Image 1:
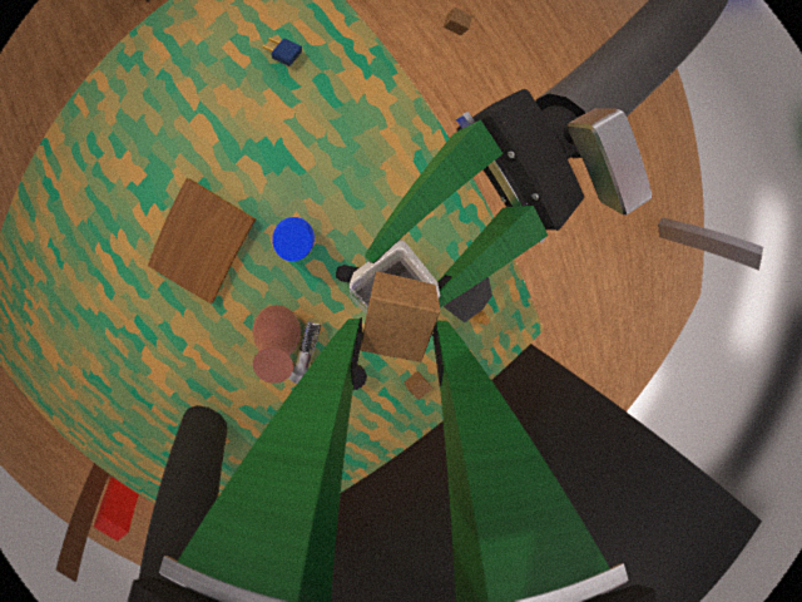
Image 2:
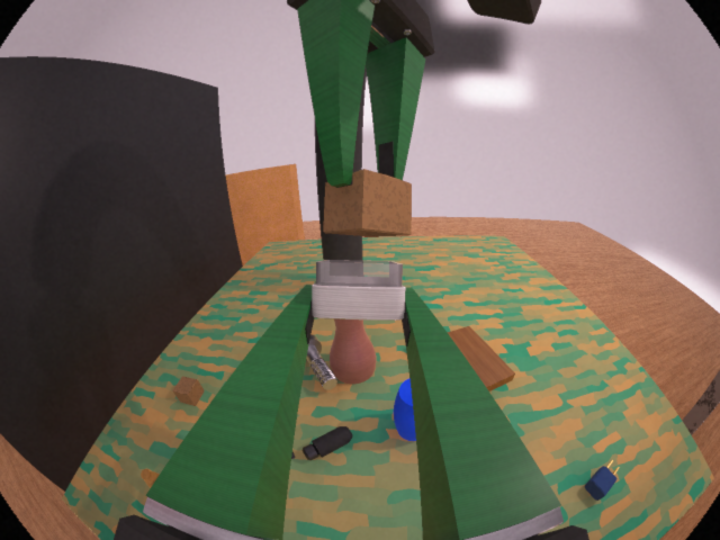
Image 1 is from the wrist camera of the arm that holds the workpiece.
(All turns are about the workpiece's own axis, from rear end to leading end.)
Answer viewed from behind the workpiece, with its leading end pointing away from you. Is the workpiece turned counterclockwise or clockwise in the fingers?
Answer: clockwise
